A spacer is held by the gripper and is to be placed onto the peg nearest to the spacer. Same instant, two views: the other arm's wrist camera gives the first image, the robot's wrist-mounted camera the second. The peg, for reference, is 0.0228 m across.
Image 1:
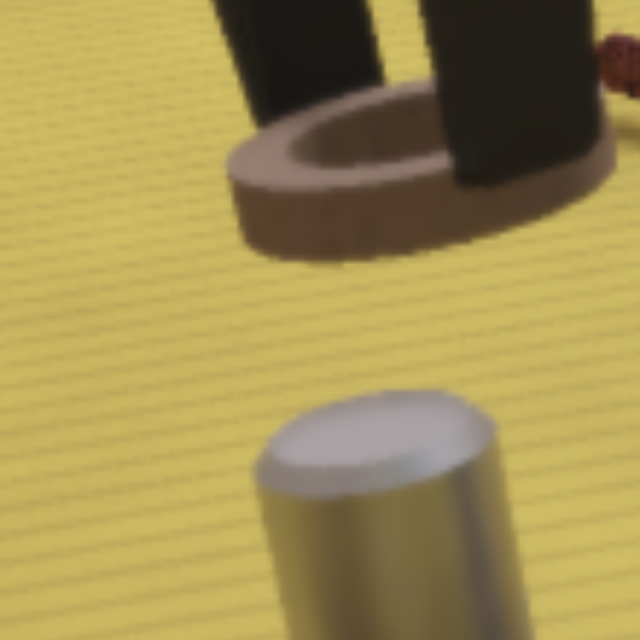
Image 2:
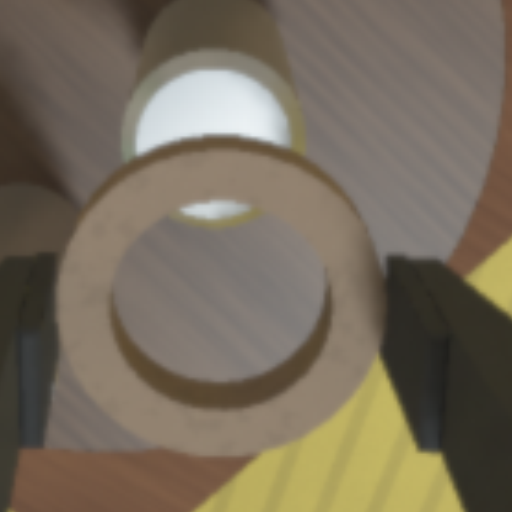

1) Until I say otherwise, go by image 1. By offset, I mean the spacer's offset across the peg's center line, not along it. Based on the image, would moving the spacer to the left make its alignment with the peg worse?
No
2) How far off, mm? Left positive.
-9.2 mm
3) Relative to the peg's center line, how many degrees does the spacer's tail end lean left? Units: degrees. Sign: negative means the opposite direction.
1
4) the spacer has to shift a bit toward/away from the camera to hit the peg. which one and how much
toward, 5.1 mm
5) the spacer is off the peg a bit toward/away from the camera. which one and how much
away, 5.1 mm
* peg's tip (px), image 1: [369, 426]
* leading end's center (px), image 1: [429, 199]
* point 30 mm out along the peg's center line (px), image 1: [303, 98]
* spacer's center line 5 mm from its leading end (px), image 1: [418, 143]
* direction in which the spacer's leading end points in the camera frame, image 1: [0.19, 0.85, 0.49]
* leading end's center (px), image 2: [218, 284]
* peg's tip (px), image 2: [213, 145]
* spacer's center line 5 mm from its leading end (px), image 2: [219, 302]
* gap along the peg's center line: 17.9 mm
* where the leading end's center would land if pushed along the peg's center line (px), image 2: [218, 226]
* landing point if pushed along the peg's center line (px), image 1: [464, 389]
